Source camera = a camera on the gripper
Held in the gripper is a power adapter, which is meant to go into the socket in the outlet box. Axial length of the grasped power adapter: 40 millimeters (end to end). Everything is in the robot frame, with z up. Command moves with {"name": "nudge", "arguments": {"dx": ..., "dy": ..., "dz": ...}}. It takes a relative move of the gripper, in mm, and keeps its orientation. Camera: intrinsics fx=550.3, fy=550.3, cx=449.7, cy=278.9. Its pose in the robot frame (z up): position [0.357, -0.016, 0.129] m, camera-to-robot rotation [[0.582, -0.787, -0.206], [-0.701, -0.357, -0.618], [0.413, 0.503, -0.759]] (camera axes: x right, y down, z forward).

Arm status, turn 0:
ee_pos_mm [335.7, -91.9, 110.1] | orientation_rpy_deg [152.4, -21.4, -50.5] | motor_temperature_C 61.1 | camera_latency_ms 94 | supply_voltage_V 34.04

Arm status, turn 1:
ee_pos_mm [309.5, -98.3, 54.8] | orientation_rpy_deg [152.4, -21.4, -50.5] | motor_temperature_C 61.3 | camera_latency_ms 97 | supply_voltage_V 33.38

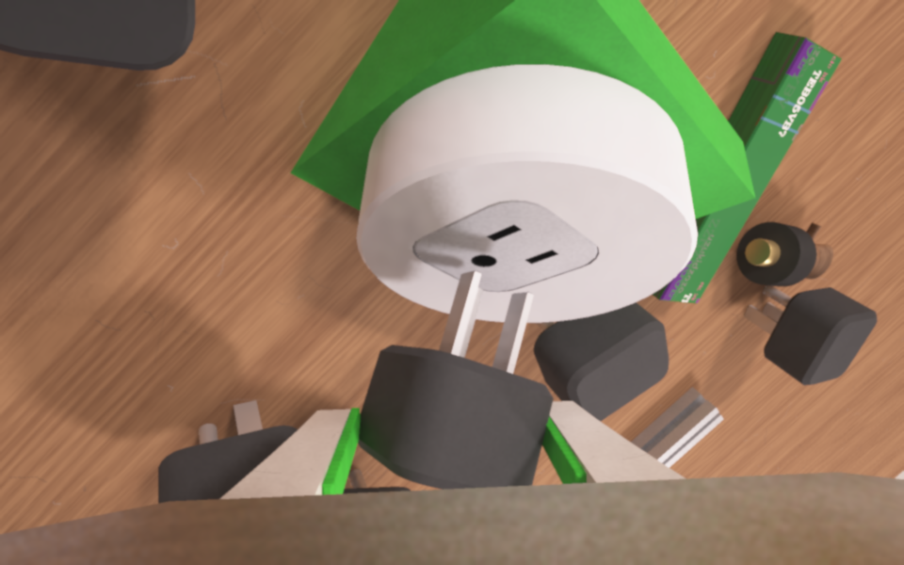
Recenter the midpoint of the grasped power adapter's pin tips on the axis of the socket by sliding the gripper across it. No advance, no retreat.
{"name": "nudge", "arguments": {"dx": 3.4, "dy": -0.5, "dz": 2.9}}
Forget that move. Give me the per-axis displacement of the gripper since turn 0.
[-26.2, -6.4, -55.3]
